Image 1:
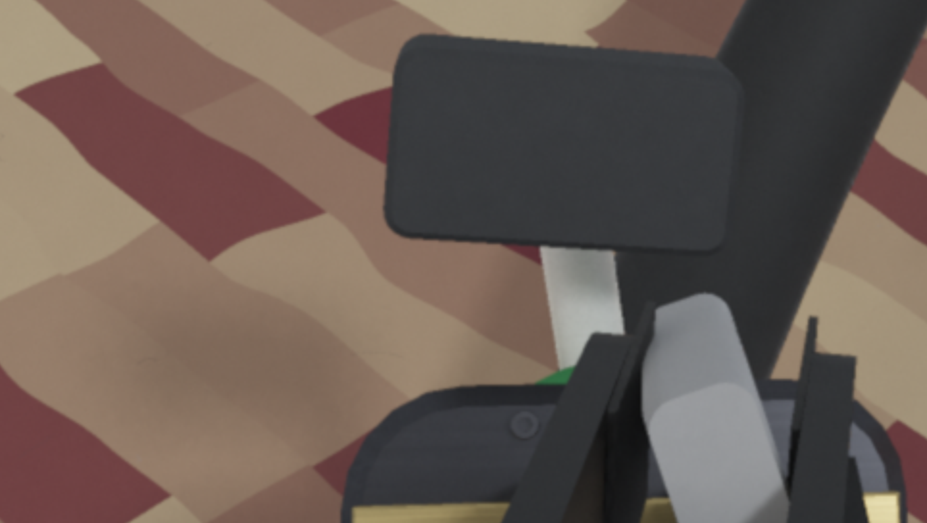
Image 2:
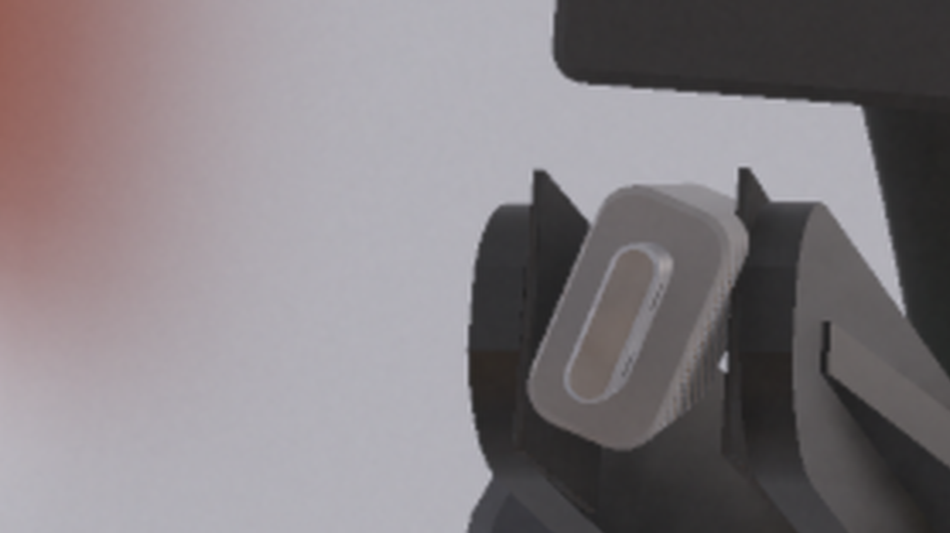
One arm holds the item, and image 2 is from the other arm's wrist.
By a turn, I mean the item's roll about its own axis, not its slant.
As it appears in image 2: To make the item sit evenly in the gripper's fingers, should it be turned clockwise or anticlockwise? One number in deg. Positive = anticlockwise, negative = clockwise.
23
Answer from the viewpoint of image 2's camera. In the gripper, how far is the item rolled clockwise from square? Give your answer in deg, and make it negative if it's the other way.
23
